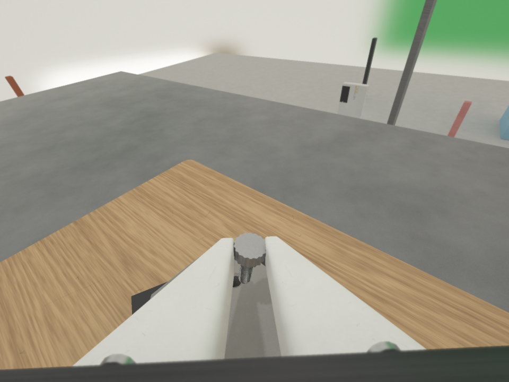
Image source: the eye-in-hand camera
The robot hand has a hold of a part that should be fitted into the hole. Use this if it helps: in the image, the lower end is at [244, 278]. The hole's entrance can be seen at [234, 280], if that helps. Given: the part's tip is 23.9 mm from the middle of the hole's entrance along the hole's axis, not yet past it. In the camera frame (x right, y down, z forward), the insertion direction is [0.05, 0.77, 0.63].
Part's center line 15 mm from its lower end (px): [248, 258]
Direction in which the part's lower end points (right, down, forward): [-0.13, 0.80, 0.59]
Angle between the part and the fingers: 61°
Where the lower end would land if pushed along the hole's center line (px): [247, 302]
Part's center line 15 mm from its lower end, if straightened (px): [242, 260]
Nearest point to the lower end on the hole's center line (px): [230, 255]

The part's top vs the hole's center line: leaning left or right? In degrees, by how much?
11° right

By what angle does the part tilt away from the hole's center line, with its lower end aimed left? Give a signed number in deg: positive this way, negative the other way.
+11

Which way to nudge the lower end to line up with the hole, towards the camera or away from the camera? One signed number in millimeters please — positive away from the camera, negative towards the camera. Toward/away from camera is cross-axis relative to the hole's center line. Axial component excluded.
+14.6

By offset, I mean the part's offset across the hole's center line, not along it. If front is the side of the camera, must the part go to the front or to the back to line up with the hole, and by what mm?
To the back, 14.6 mm.
